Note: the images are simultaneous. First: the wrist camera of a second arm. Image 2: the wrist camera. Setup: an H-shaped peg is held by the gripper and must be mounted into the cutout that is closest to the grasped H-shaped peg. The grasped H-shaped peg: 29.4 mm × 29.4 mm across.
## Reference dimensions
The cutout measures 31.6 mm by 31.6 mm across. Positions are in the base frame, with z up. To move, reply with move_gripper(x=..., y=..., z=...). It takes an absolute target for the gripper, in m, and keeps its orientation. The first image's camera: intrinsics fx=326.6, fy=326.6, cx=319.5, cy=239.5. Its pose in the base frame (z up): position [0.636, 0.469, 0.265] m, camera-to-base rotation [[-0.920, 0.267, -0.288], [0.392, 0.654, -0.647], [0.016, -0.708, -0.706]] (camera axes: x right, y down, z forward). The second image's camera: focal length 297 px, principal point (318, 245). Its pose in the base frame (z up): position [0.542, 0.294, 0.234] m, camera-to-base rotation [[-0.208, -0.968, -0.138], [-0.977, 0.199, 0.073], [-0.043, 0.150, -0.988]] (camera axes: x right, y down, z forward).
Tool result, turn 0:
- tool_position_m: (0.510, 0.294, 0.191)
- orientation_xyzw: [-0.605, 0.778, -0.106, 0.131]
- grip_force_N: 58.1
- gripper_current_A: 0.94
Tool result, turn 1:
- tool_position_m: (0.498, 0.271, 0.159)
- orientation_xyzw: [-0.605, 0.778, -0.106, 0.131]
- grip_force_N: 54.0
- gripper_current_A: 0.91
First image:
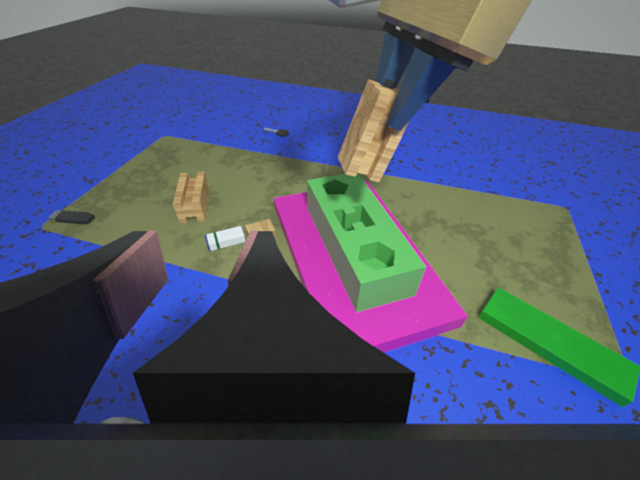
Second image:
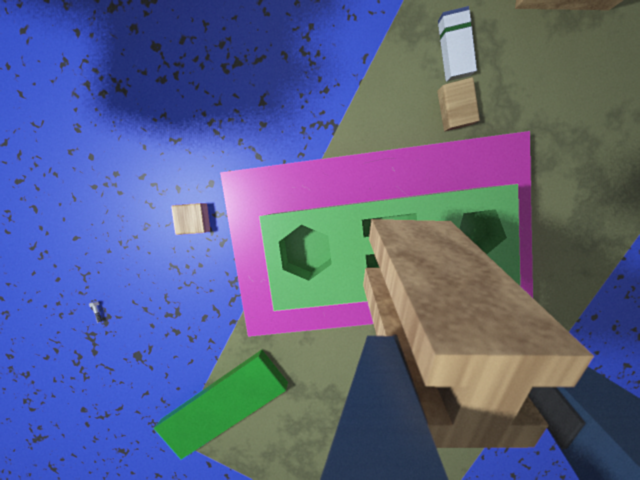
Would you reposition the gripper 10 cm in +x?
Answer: move_gripper(x=0.598, y=0.271, z=0.159)
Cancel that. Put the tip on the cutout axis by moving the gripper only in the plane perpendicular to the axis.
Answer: move_gripper(x=0.493, y=0.265, z=0.159)
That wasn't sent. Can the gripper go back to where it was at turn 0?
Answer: move_gripper(x=0.510, y=0.294, z=0.191)
